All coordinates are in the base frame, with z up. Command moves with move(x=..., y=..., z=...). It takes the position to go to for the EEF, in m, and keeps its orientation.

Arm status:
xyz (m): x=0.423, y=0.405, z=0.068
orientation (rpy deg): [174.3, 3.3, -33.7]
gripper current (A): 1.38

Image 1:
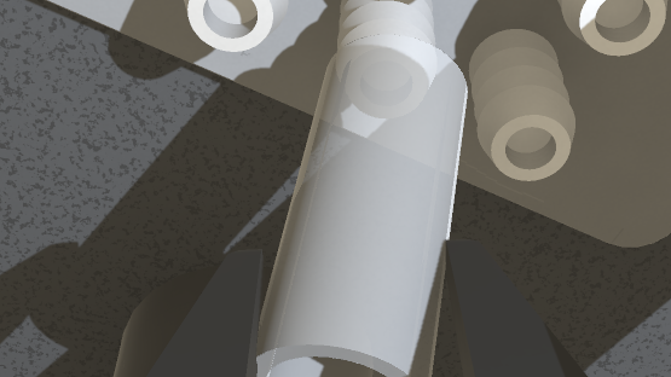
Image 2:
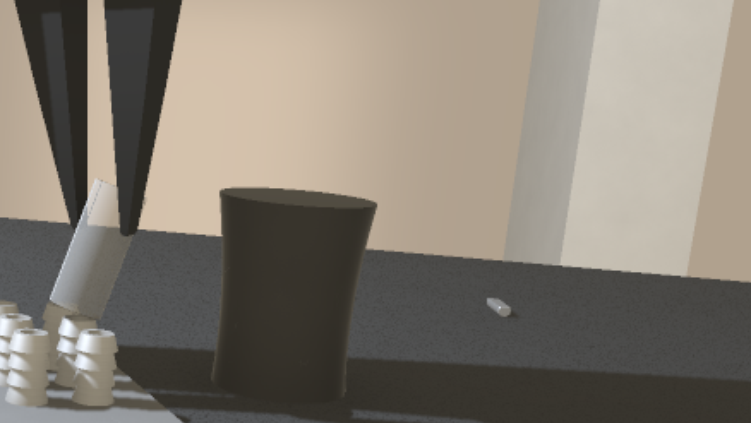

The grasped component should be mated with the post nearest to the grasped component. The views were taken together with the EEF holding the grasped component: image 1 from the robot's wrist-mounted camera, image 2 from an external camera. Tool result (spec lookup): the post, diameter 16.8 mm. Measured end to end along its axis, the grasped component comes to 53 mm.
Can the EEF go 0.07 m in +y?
move(x=0.423, y=0.475, z=0.068)
